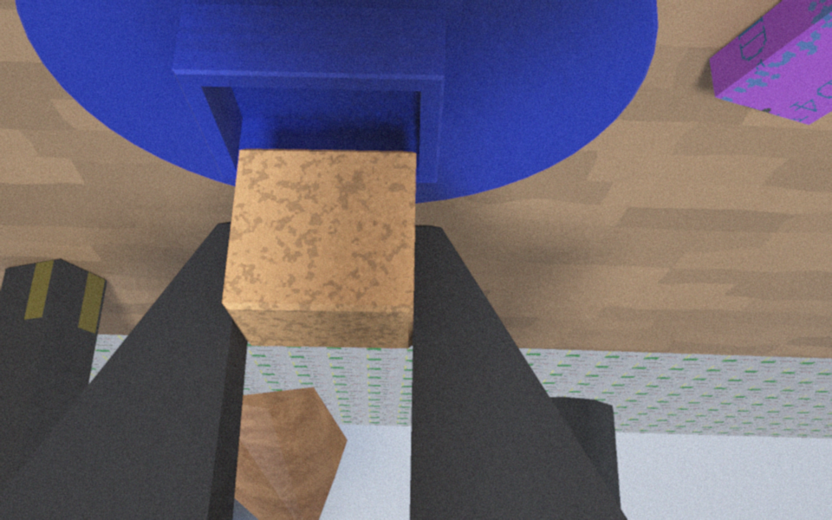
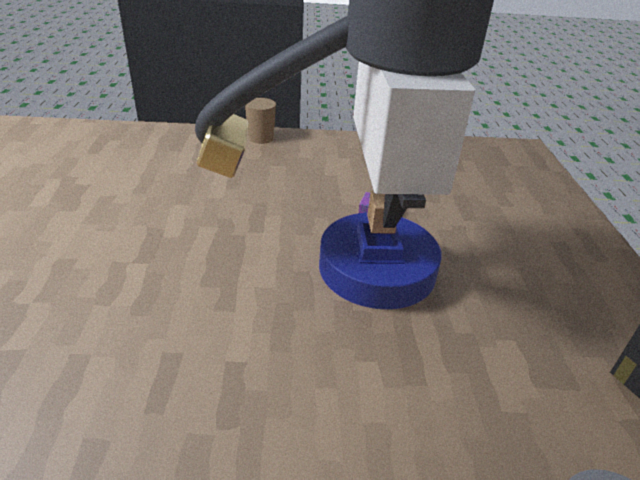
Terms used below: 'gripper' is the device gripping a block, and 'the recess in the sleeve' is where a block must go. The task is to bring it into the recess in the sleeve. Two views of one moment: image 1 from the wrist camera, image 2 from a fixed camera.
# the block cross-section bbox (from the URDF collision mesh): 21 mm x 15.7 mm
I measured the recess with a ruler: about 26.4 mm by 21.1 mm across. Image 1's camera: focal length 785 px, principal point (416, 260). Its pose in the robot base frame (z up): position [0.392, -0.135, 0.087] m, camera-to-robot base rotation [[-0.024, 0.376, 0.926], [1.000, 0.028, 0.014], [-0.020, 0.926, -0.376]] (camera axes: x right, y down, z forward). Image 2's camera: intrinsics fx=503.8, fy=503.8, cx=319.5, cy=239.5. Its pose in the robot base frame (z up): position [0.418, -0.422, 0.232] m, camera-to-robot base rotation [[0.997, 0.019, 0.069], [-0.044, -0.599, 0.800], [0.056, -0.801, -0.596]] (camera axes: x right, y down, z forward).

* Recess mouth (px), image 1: (320, 134)
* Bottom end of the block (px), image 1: (333, 178)
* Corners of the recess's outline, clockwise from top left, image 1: (200, 86), (421, 91), (418, 175), (236, 170)
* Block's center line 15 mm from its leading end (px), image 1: (327, 288)
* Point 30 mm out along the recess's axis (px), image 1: (303, 355)
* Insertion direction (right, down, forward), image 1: [0.02, -0.93, 0.38]
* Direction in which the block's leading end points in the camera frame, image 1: [0.02, -0.93, 0.38]
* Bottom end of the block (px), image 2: (380, 224)
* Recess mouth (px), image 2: (380, 234)
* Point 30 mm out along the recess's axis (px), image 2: (386, 196)
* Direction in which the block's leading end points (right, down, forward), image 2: [-0.05, 0.80, 0.59]
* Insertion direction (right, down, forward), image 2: [-0.06, 0.80, 0.60]
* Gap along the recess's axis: 6.5 mm
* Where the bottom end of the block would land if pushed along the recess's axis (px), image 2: (379, 232)
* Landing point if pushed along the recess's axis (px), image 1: (336, 134)
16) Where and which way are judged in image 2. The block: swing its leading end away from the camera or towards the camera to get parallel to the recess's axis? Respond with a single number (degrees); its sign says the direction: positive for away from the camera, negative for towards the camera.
0
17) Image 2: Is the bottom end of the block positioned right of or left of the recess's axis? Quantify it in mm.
0.6 mm left
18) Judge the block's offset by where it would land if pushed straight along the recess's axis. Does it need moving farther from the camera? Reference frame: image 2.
No.
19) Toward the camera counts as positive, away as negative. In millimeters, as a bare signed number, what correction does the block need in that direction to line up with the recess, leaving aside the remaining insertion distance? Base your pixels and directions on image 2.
2.1
